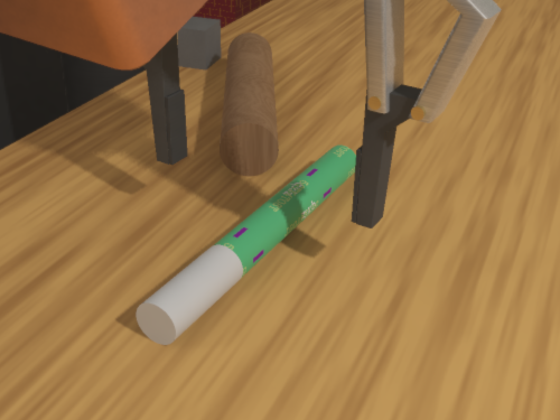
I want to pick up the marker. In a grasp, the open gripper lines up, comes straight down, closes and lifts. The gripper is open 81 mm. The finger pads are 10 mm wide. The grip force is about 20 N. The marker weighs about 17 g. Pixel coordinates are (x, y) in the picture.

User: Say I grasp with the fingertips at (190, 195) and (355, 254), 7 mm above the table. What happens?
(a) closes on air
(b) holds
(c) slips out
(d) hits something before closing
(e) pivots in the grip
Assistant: b
